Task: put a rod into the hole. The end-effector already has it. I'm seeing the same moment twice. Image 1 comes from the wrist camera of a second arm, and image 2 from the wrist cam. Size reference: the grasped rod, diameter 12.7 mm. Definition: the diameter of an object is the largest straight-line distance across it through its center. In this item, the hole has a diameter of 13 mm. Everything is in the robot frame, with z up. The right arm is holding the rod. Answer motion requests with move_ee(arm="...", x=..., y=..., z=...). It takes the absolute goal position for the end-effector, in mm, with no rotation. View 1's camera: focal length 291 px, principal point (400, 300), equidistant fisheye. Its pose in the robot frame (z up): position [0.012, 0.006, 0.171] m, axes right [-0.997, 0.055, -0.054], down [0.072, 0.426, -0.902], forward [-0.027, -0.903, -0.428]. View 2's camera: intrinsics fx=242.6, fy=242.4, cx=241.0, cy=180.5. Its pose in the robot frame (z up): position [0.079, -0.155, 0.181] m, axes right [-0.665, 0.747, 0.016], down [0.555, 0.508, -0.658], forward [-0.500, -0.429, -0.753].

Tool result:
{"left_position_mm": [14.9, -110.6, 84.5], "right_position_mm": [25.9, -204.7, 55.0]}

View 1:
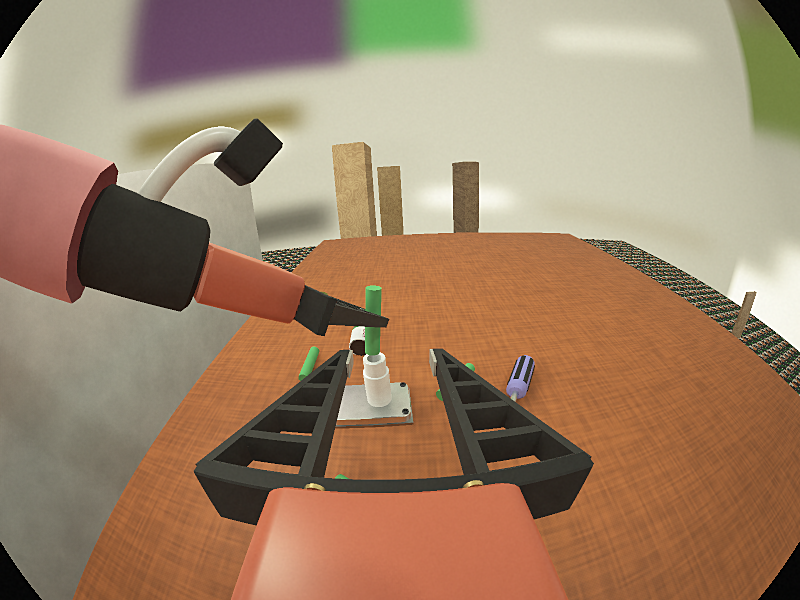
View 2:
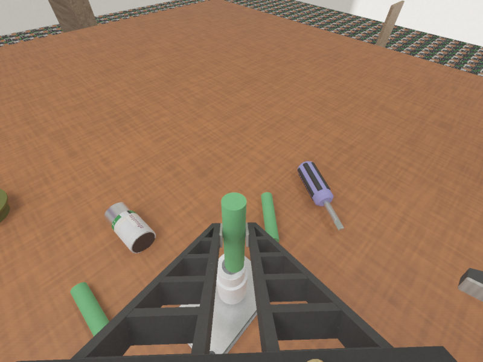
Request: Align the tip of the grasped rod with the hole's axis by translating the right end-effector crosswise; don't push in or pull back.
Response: move_ee(arm="right", x=25.5, y=-208.2, z=55.0)
